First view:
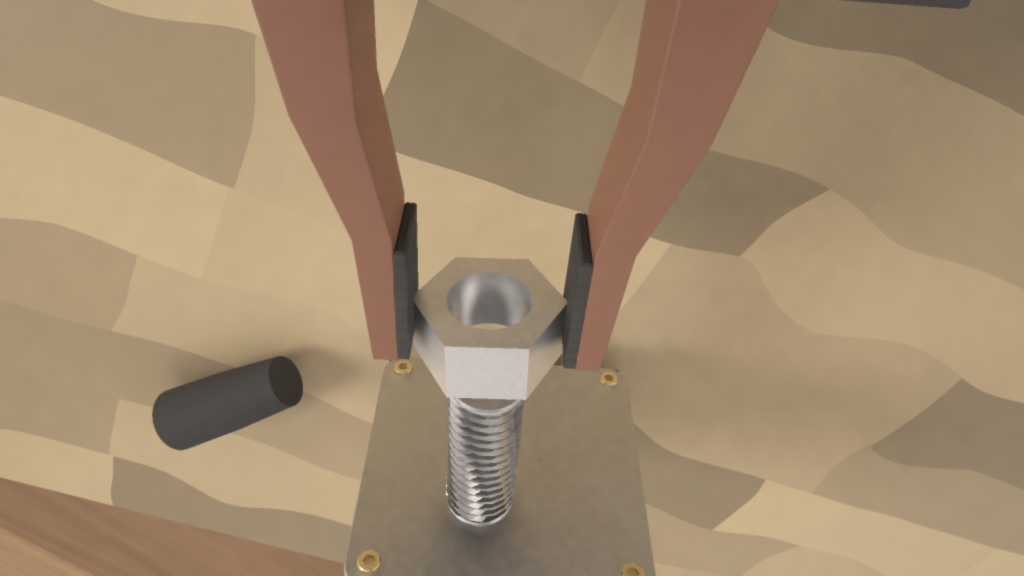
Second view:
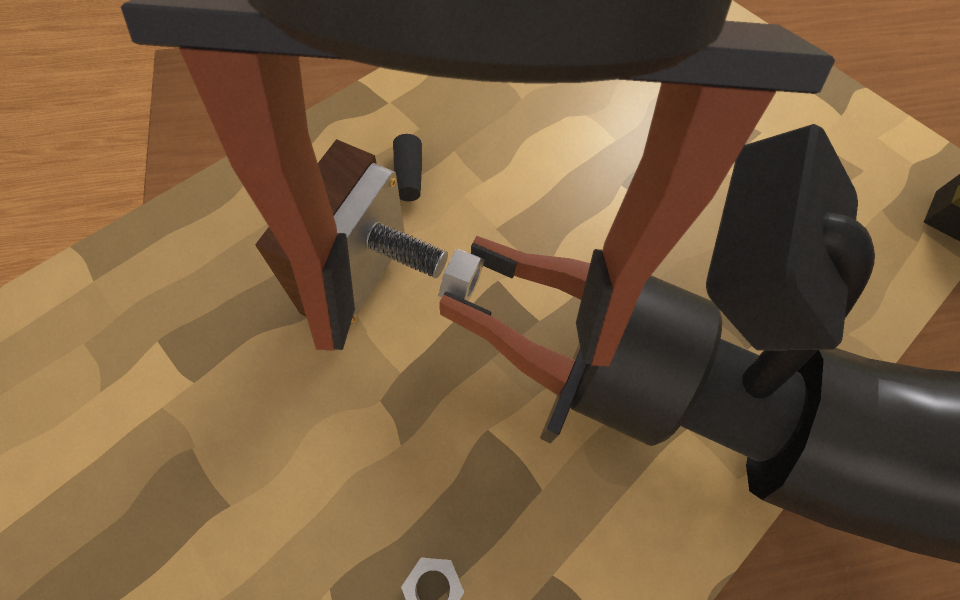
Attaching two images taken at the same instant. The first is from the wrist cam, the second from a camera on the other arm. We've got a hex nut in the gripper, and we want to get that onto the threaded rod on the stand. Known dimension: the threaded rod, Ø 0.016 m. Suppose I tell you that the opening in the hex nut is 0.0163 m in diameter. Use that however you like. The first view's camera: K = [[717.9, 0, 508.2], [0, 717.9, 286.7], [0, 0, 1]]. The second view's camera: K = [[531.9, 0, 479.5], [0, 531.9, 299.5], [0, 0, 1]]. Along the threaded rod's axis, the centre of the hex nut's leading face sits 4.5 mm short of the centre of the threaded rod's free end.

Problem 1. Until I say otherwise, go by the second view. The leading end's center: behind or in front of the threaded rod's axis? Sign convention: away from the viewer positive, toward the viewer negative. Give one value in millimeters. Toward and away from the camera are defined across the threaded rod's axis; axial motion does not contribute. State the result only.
4
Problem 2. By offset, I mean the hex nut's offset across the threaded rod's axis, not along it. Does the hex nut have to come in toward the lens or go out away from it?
in
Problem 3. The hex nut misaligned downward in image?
Yes
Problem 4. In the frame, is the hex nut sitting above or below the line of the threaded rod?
Below
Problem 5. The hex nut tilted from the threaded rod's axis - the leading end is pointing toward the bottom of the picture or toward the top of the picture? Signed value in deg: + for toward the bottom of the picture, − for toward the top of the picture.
2
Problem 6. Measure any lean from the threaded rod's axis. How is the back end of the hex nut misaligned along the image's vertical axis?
Tilted up
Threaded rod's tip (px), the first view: (487, 382)
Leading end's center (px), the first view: (488, 351)
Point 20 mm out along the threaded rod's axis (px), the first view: (492, 307)
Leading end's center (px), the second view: (449, 272)
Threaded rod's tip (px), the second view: (441, 265)
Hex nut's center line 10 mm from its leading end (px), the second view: (467, 279)
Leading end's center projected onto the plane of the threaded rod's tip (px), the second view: (442, 268)
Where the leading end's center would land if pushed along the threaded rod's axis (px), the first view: (487, 366)
